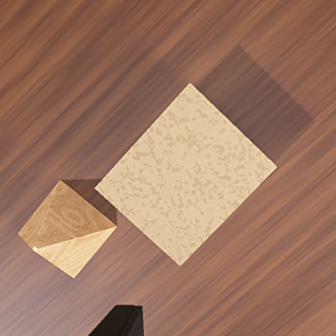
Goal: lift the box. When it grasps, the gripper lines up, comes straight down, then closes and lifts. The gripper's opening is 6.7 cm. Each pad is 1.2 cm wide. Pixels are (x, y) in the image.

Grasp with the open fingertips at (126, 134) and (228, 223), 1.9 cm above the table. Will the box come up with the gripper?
Yes
